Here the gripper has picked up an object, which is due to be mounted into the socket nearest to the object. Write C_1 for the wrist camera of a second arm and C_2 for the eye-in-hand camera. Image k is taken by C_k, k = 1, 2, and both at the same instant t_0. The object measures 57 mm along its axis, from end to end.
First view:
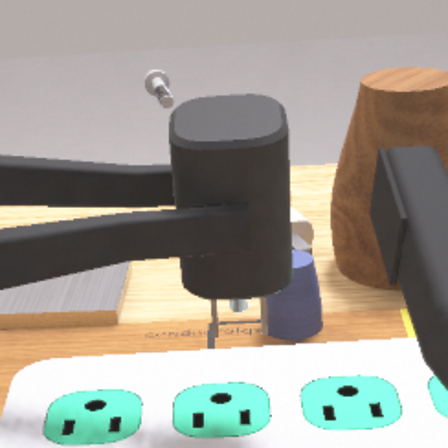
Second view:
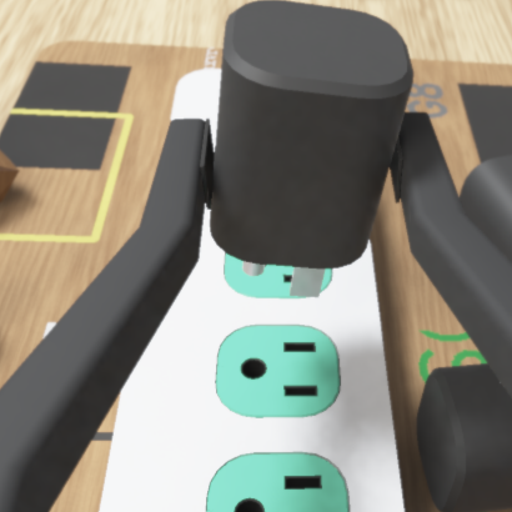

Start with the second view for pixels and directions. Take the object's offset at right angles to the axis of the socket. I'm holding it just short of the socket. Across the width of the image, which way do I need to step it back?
To the right.
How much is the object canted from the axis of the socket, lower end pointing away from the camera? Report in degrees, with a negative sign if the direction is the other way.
0
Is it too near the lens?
No
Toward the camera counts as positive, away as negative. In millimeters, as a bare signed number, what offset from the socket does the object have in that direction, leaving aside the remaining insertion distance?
-6.4
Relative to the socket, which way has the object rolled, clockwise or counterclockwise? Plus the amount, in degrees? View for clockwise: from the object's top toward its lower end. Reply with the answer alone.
0 degrees
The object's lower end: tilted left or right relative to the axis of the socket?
left
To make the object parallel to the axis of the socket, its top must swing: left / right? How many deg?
left, 5 degrees
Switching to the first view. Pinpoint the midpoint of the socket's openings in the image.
[221, 408]
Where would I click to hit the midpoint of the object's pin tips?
[239, 320]
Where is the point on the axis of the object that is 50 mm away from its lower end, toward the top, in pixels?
[229, 144]
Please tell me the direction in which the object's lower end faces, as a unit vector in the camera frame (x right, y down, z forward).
[0.07, 0.85, 0.52]
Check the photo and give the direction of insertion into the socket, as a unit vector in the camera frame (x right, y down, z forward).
[0.07, 0.89, 0.44]
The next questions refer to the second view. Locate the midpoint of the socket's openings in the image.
[278, 368]
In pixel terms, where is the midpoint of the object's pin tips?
[280, 271]
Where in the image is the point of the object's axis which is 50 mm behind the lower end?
[314, 76]
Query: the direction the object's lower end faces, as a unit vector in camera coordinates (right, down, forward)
[-0.18, 0.73, 0.67]
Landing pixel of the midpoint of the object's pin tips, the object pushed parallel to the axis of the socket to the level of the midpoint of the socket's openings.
[276, 346]
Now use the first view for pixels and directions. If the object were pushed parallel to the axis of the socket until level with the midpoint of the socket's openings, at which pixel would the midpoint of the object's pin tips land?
[244, 406]
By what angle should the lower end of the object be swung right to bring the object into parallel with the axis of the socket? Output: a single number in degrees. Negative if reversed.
0
